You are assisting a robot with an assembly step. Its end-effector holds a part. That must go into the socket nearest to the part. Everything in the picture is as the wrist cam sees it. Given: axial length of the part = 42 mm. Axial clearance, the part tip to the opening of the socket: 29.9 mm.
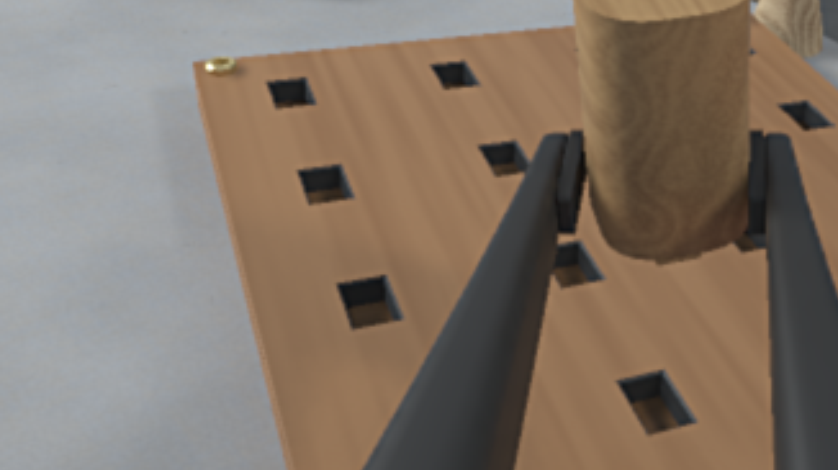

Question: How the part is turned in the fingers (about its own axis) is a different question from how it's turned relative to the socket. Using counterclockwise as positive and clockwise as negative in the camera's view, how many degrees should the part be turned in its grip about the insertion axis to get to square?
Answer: -17.5°
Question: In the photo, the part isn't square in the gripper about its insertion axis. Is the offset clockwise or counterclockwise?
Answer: Counterclockwise
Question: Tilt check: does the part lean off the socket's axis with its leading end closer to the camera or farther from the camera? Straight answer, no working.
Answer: farther
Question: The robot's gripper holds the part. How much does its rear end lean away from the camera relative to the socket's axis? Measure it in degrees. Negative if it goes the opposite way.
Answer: -2.9
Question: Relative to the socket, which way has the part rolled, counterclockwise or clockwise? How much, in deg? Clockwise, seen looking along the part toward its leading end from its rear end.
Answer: 9.2 degrees clockwise
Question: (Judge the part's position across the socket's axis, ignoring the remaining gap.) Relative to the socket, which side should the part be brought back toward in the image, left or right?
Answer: Right
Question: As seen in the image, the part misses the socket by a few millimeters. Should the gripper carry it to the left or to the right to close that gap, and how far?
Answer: To the right, 0.7 mm
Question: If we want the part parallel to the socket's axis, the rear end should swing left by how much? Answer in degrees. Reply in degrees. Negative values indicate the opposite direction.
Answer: -6.5
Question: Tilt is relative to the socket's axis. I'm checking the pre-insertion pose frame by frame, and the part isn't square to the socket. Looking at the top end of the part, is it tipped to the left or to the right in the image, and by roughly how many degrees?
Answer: To the left, about 6.5°
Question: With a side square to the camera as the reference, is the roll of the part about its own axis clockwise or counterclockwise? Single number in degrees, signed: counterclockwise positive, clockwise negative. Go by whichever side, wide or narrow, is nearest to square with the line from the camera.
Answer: 13.4
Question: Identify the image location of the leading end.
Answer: (668, 240)
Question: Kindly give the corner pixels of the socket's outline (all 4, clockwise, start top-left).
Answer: (619, 381), (662, 371), (694, 421), (649, 432)
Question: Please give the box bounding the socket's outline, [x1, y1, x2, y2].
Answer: [619, 371, 694, 432]
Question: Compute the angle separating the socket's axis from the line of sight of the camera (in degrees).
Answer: 47.9
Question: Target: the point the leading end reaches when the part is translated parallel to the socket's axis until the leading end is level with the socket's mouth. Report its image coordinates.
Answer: (652, 394)
